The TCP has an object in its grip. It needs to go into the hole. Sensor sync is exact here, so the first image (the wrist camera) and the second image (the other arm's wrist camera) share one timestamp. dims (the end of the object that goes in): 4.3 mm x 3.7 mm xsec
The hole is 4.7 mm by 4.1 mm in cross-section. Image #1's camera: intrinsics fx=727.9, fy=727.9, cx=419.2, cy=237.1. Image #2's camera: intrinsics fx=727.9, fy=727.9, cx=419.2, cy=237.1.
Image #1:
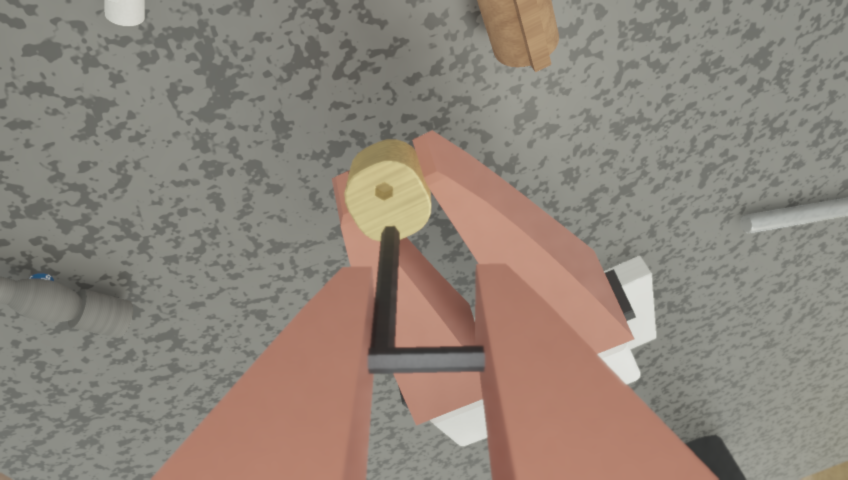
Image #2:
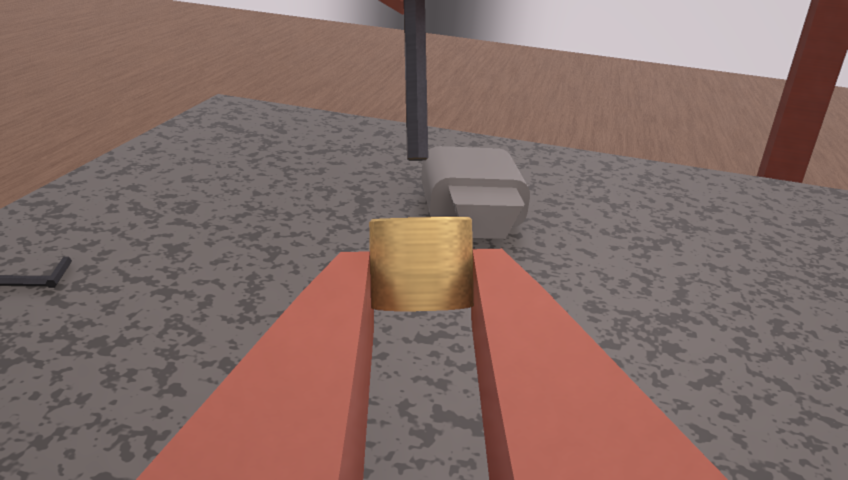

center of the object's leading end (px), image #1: (390, 232)
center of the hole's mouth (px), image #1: (383, 191)
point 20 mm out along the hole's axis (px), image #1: (380, 228)
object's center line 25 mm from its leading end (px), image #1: (386, 289)
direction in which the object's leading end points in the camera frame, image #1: [0.00, -0.44, 0.90]
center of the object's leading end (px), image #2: (417, 160)
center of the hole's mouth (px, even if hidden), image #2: (423, 219)
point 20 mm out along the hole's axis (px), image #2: (421, 113)
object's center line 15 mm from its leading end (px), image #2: (415, 77)
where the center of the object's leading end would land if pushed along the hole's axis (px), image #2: (418, 218)
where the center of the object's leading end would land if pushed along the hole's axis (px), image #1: (392, 213)
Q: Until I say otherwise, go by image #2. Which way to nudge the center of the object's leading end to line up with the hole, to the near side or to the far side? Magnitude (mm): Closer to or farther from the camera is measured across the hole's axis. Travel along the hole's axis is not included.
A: far side, 6 mm
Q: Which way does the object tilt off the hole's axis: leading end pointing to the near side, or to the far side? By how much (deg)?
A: 0.0 degrees
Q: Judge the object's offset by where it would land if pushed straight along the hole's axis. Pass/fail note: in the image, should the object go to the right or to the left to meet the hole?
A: To the right
